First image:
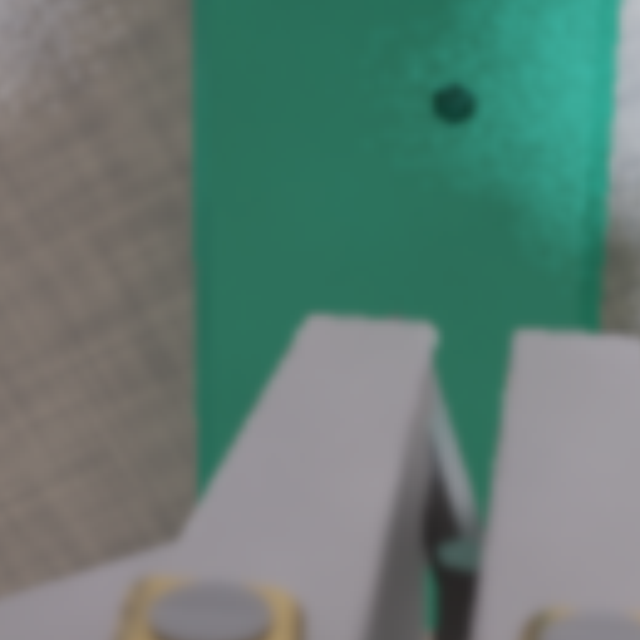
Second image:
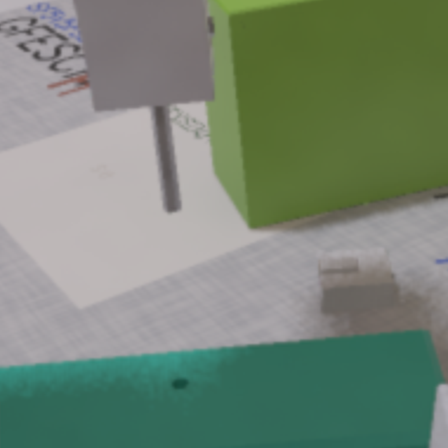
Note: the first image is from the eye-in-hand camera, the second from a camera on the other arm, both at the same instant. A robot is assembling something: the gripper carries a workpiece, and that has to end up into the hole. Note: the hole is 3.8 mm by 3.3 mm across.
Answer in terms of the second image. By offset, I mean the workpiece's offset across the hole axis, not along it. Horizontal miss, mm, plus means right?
3.3 mm
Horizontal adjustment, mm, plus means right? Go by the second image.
-3.3 mm
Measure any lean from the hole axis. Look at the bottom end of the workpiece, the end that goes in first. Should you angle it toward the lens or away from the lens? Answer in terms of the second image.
away
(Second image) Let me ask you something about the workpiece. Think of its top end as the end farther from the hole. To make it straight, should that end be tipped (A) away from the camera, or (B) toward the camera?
B
